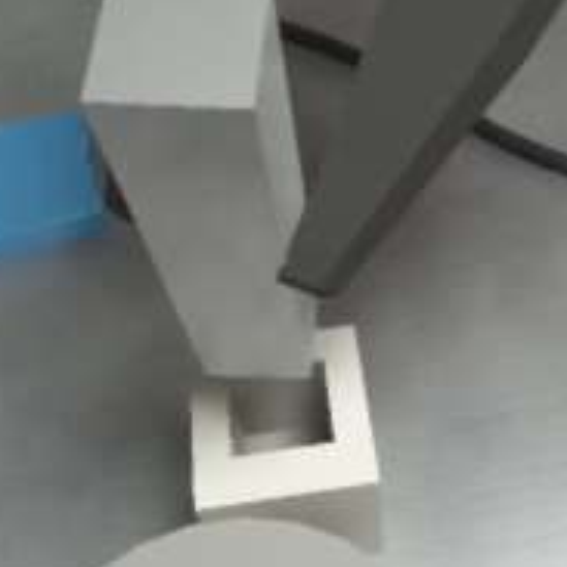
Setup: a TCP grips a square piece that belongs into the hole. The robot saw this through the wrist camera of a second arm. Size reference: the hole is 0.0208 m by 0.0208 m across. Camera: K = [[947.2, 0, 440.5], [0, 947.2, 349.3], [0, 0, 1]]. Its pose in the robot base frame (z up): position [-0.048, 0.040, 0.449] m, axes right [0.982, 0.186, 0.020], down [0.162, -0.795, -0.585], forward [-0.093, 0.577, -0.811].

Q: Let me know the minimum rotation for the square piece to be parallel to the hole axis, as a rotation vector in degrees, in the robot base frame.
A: [-10, -3, 0]
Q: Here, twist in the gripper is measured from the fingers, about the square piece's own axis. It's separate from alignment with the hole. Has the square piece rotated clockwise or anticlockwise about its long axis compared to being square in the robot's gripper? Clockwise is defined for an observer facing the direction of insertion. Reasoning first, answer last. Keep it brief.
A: Across its tip, its midline runs from (212, 328) to (315, 331)
Square in the fingers, that would run from (219, 309) to (309, 350)
So it's rolled about 24° anticlockwise
Final answer: Anticlockwise
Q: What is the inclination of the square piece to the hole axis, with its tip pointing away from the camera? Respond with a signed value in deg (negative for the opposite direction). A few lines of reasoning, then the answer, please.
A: Tip at (264, 330)
50 mm back along its center line: (220, 179)
If it were straight, that would be at (220, 131)
The difference has a component of 42.5 px nearer to the camera
At about 4.59 px/mm, that's 42.5 / 4.59 = 9.3 mm
Its upper end leans asin(9.3 / 50) = 11° that way, so its tip points further from the camera
Final answer: 11
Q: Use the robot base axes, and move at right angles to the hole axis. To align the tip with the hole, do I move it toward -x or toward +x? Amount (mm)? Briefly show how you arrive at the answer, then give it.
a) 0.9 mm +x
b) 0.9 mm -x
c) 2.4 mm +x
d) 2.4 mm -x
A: Move to the right ≈ -0.3 mm, along [0.89, 0.45, 0.00]
Move further from the camera ≈ -5.9 mm, along [-0.45, 0.89, 0.00]
x: -0.3 × 0.89 + -5.9 × -0.45 = 2.4 mm
Final answer: c
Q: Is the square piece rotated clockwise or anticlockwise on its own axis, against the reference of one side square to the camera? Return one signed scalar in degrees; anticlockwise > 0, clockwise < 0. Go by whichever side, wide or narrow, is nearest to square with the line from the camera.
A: -20
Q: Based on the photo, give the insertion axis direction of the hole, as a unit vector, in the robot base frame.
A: [0.00, 0.00, -1.00]
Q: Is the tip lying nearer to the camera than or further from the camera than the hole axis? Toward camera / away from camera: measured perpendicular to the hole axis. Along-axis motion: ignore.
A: Further
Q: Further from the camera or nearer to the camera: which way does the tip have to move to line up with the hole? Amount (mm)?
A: 5.9 mm nearer
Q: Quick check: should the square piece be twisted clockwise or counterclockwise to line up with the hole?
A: counterclockwise
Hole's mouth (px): (279, 406)
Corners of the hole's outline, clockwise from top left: (225, 373), (323, 359), (335, 442), (231, 457)
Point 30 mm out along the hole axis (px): (259, 318)
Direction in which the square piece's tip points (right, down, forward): [-0.04, 0.42, 0.91]
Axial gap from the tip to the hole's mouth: 18.7 mm
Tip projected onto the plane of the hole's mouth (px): (275, 383)
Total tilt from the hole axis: 11°
